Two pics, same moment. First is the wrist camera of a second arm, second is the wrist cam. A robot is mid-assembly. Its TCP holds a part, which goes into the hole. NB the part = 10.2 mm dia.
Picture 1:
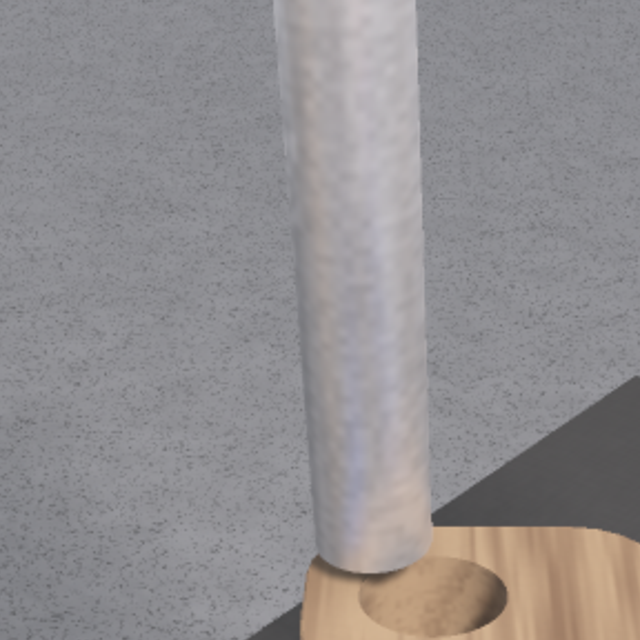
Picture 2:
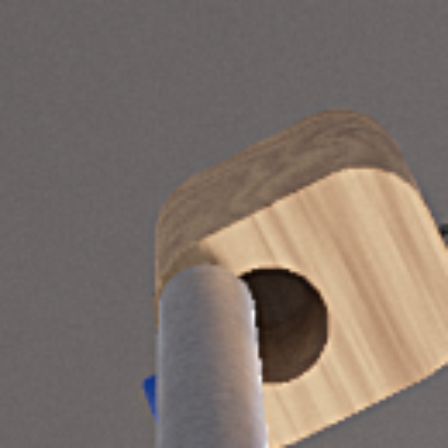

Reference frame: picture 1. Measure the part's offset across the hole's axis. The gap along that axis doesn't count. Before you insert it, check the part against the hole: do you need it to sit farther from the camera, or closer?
Closer
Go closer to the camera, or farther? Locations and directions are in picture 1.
Closer.
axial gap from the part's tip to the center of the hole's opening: 2 mm
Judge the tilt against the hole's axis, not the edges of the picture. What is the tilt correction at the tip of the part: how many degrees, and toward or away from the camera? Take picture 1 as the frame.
2° toward the camera
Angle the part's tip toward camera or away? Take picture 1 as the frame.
toward
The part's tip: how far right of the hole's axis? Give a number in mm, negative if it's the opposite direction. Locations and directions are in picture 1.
-5
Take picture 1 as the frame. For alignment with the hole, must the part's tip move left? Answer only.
no
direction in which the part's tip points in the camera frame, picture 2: [-0.02, -0.45, 0.89]
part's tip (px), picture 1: (373, 540)
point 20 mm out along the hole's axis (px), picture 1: (432, 382)
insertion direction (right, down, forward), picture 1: [0.00, 0.82, 0.57]
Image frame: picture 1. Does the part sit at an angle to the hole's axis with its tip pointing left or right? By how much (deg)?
right, 1 degree
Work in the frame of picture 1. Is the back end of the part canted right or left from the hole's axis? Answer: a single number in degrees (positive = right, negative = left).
-1
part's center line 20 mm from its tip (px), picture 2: (208, 366)
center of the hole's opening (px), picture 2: (270, 326)
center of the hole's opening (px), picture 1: (433, 595)
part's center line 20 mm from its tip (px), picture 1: (362, 331)
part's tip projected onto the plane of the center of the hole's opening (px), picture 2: (205, 306)
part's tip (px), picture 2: (206, 311)
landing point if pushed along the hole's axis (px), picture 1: (374, 564)
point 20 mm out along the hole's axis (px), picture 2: (277, 371)
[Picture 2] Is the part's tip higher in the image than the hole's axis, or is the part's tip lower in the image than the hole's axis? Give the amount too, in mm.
higher, 2 mm
